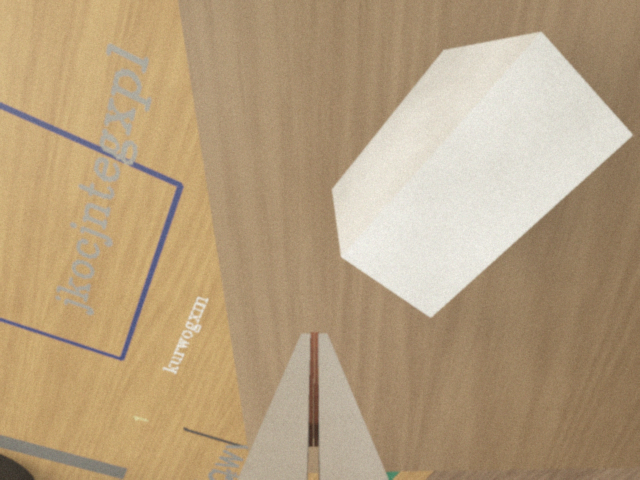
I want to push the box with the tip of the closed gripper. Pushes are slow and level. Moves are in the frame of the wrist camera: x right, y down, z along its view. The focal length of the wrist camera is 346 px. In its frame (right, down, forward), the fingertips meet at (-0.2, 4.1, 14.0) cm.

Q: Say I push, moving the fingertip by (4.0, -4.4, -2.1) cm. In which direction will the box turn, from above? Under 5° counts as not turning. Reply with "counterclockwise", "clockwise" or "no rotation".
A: no rotation

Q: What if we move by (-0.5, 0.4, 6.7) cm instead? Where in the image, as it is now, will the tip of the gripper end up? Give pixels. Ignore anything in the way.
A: (307, 316)

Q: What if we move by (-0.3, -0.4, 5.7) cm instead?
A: (311, 304)

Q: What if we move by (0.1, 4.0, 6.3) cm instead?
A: (318, 378)

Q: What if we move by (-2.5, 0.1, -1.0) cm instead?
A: (247, 352)

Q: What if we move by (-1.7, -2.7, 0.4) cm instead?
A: (273, 274)

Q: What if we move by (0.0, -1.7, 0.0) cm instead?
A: (314, 299)

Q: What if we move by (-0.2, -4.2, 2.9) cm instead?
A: (310, 238)

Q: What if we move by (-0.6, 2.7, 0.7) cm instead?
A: (299, 400)
